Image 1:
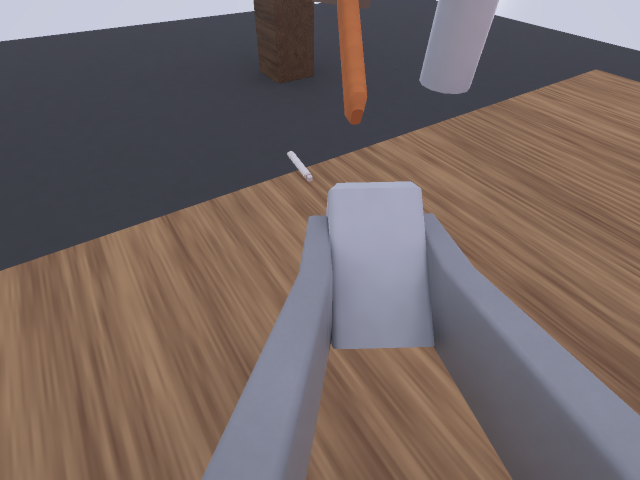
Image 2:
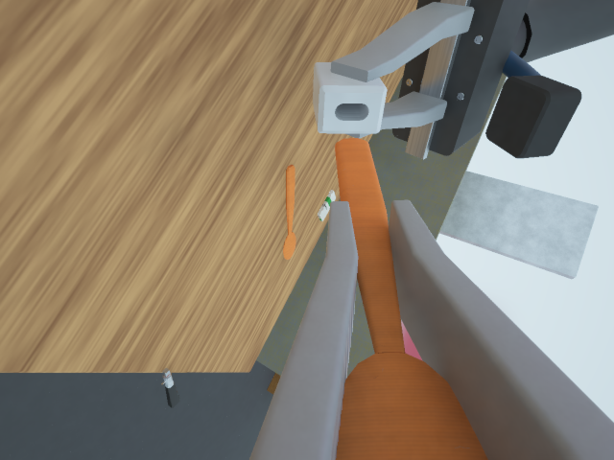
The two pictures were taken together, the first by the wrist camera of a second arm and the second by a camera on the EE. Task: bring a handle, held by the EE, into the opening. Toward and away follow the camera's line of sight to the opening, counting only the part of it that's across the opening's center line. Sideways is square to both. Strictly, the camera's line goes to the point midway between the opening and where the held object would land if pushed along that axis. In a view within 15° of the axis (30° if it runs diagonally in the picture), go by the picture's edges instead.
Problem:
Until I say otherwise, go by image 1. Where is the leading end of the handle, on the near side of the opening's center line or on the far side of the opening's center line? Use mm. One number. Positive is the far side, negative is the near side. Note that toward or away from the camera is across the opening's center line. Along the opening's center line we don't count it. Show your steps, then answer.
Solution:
Image 1: leading end at (356, 117), opening at (367, 198)
Image 2: leading end at (350, 142), opening at (351, 112)
Let g be the gap along the axis, d the offset away from image 1's camera, and s the offset to the right in image 1
s ≈ -2.1 mm
In image 1 it looks 25.2 mm out along the axis: 0.95 g - 0.3 d = 25.2
In image 2 it looks -4.6 mm across the axis (right is positive): -0.82 d + 0.57 s = -4.6
Solving: g = 27.8 mm, d = 4.1 mm
Answer: 4.1

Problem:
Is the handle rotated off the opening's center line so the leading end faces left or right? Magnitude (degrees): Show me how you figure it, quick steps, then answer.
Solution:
Leading end at (356, 117)
30 mm back along its center line: (349, 37)
If it were straight, that would be at (352, 33)
The difference has a component of 2.7 px left
At about 3.07 px/mm, that's 2.7 / 3.07 = 0.9 mm
Its rear end leans asin(0.9 / 30) = 2° that way, so its leading end points right
Answer: 2 degrees right

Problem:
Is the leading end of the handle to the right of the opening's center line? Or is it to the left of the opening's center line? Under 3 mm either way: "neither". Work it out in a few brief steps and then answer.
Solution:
Leading end at (356, 117), opening at (367, 198)
Gap along the axis ≈ 27.7 mm
Pushed straight in, it lands at (360, 203)
Its miss has a component of 7.2 px left
Scale that way ≈ 3.49 px/mm
Offset = 7.2 / 3.49 = 2.1 mm
Answer: neither

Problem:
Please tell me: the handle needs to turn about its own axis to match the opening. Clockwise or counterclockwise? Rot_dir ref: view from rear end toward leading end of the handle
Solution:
Clockwise

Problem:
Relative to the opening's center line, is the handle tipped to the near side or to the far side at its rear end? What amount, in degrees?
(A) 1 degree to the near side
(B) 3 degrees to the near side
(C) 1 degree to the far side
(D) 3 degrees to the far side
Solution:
D

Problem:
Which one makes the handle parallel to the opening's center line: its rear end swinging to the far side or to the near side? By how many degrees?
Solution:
3 degrees to the near side
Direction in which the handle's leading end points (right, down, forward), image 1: [0.05, 0.97, -0.25]
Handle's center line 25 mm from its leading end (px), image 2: (357, 175)
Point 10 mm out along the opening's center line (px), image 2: (355, 120)
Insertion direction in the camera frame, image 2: [-0.05, -0.65, 0.76]
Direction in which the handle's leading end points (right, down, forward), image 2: [0.01, -0.66, 0.75]
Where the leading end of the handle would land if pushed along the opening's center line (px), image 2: (342, 115)
